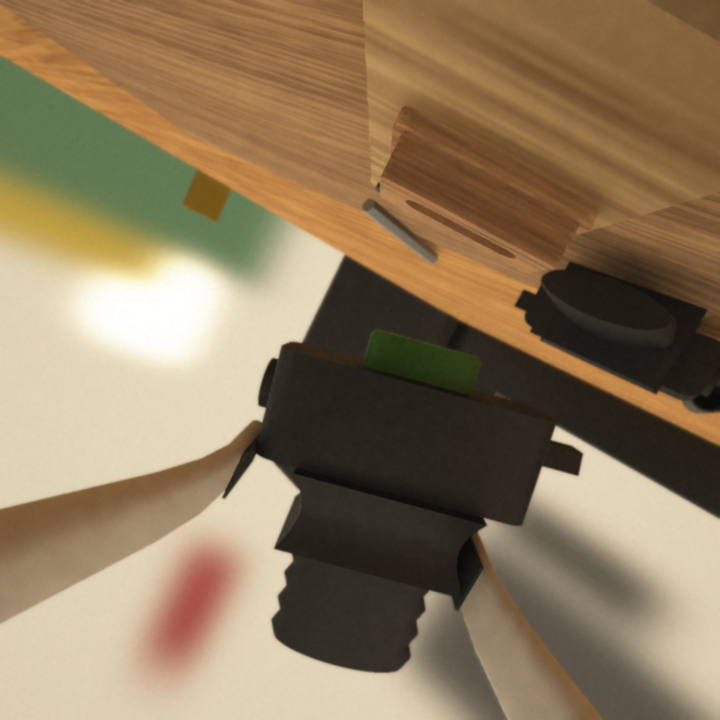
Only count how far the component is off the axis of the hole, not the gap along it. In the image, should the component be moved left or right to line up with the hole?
Left
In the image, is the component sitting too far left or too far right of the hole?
Right
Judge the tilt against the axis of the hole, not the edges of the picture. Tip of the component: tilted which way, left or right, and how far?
12° to the left
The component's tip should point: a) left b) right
b
